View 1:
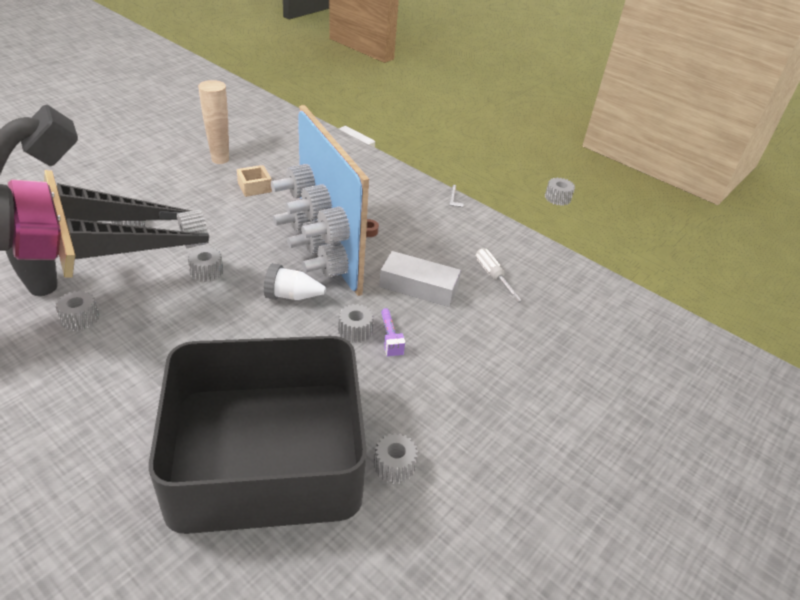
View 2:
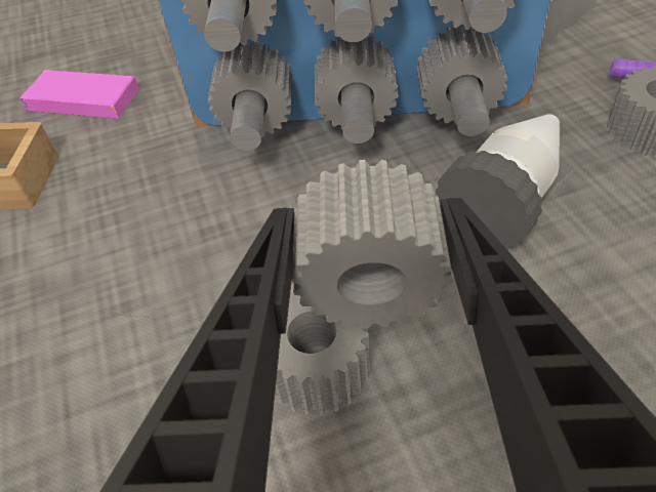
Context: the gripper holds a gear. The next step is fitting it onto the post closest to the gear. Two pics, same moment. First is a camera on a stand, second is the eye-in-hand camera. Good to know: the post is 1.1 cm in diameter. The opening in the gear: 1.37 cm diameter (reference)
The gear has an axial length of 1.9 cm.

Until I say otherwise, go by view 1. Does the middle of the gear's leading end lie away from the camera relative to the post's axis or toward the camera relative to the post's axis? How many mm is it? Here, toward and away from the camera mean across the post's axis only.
0.0 mm
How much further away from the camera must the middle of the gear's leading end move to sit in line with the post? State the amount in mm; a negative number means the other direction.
0.0
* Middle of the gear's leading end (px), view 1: (203, 226)
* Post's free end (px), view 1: (287, 208)
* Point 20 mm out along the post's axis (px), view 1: (267, 213)
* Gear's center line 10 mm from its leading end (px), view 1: (192, 229)
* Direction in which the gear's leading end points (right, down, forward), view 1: [0.88, -0.26, 0.40]
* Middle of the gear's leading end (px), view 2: (366, 214)
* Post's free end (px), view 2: (353, 25)
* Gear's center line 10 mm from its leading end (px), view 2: (369, 249)
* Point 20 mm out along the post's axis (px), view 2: (356, 62)
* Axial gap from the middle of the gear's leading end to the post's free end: 78.4 mm
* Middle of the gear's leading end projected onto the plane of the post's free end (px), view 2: (353, 25)
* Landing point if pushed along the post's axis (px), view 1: (287, 208)
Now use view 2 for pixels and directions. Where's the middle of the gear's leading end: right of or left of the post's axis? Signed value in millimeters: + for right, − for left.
-0.1
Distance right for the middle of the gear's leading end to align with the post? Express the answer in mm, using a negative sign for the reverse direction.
0.1
